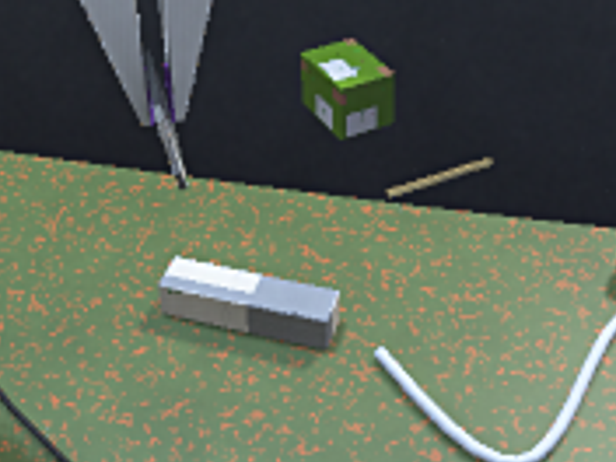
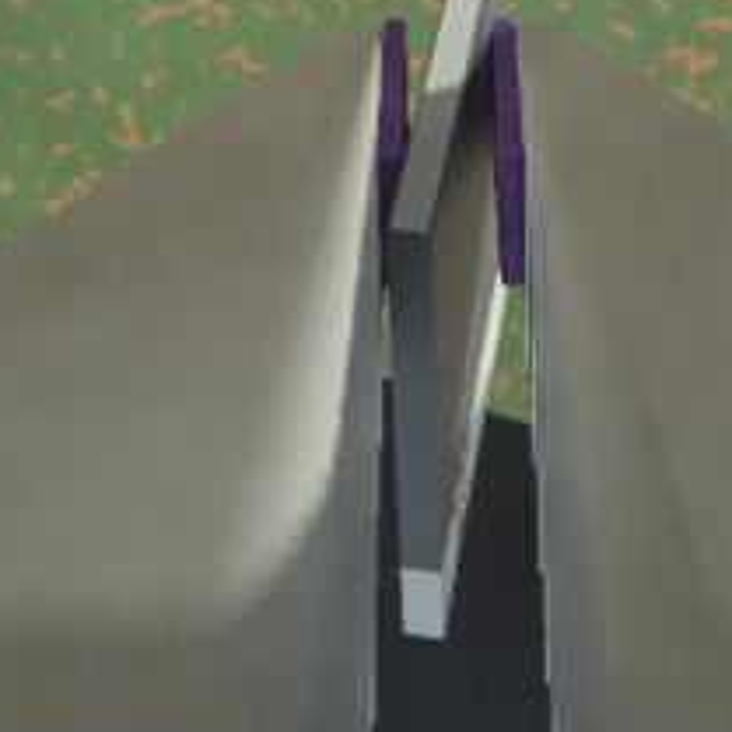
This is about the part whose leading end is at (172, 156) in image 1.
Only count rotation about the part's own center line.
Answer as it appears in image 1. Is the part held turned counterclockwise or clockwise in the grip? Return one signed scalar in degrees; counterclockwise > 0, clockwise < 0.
10
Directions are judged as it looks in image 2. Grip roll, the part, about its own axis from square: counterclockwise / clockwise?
Clockwise
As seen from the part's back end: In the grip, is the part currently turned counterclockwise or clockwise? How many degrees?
Clockwise, 10 degrees
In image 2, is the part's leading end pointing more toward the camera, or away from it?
Away
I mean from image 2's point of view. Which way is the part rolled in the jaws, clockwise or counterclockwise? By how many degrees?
Clockwise, 10 degrees
